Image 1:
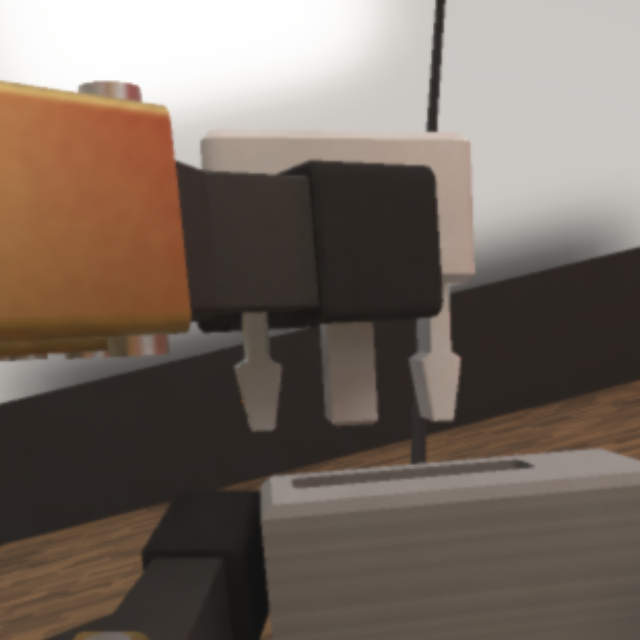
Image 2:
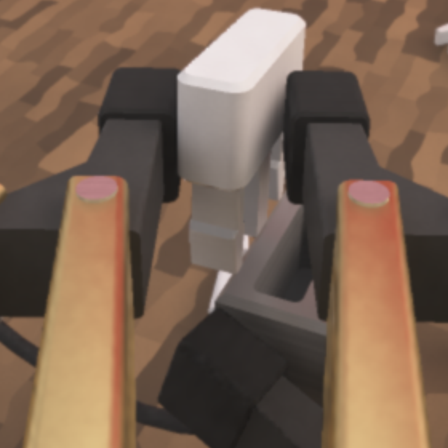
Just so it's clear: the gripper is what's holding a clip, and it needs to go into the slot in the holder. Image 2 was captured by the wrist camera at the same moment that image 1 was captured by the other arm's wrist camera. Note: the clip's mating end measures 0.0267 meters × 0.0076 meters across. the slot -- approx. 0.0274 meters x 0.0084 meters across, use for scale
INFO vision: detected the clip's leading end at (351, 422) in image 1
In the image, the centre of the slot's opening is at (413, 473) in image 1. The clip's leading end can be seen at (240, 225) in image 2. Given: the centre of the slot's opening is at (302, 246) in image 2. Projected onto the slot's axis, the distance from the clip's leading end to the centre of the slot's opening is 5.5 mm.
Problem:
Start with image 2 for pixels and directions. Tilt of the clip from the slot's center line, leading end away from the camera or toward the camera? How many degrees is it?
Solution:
Toward, 1°
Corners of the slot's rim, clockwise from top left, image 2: (304, 198), (347, 208), (300, 304), (250, 289)

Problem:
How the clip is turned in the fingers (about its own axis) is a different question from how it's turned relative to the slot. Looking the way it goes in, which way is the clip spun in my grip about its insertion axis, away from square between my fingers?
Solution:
Clockwise

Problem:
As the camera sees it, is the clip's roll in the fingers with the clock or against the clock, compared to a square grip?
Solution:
with the clock
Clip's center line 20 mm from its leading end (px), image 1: (342, 253)
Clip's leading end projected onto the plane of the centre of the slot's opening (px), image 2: (239, 252)

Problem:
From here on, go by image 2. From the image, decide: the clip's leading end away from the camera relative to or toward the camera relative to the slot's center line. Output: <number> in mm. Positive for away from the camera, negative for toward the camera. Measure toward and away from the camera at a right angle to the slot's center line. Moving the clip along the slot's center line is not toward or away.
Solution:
-2.5

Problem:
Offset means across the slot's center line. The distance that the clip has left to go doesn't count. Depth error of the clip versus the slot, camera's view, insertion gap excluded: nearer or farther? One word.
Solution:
nearer
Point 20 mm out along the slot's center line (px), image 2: (309, 146)
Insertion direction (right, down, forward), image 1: [0.06, 0.98, 0.16]
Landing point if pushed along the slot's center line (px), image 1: (354, 467)

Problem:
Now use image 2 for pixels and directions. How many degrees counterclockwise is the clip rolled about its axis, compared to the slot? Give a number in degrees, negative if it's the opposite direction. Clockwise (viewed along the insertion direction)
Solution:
2
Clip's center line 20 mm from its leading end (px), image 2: (244, 119)

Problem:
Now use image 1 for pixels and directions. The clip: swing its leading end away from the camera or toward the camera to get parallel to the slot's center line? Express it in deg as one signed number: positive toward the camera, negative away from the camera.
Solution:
0

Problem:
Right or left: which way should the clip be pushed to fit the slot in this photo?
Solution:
It should be pushed to the right.
